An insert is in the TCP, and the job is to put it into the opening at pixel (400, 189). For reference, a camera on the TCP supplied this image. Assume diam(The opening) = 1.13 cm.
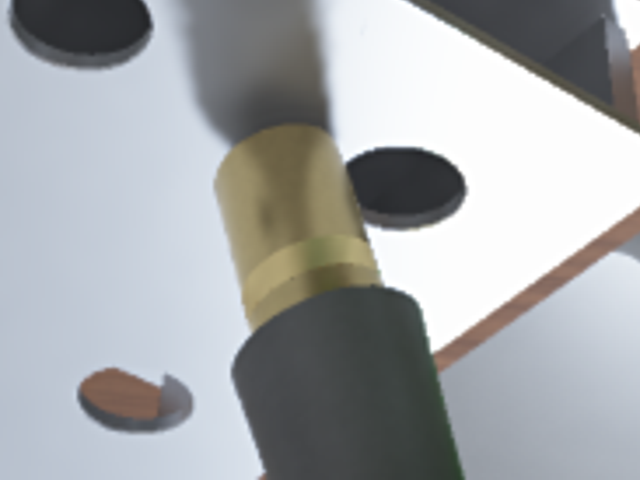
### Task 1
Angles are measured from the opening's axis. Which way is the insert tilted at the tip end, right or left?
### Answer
Left

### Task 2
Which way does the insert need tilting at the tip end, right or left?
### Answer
Right

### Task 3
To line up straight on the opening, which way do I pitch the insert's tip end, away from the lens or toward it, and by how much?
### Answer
Away from the lens, 1.8°

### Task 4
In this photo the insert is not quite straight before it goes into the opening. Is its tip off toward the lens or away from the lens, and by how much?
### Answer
Toward the lens, 1.8°

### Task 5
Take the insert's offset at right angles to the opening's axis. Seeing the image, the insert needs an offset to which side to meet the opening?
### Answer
The right

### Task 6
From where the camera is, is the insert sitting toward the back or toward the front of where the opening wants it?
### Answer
front

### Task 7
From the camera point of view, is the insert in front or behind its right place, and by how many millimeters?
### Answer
In front, 4.6 mm
